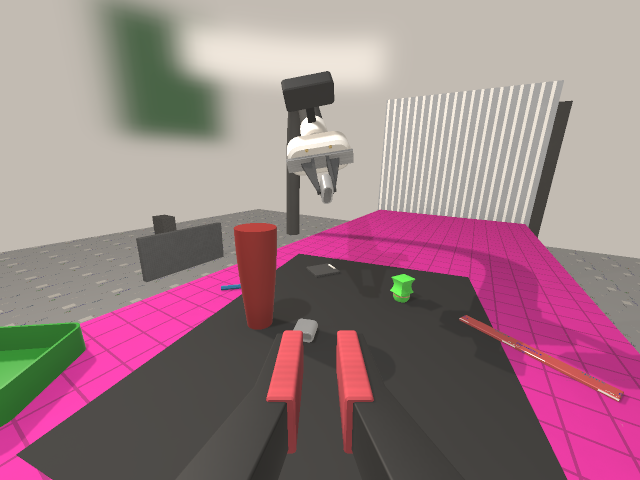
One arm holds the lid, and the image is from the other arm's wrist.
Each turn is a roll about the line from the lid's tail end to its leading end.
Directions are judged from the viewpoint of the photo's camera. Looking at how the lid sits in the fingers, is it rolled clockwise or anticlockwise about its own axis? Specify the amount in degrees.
clockwise, 12°
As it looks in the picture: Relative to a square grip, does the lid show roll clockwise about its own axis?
yes
